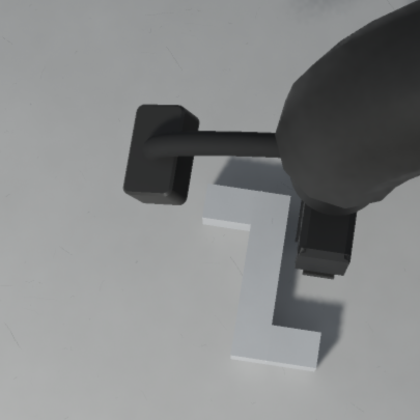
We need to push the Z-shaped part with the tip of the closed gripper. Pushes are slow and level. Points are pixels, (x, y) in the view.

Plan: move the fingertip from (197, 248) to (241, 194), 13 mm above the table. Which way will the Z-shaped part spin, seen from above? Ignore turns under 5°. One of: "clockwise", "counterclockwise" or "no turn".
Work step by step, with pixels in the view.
In the view, it goes mostly up.
The center of mass is at (260, 277).
The push's line passes left of the center of mass.
Pushing up, left of the center of mass, turns it clockwise.
Answer: clockwise
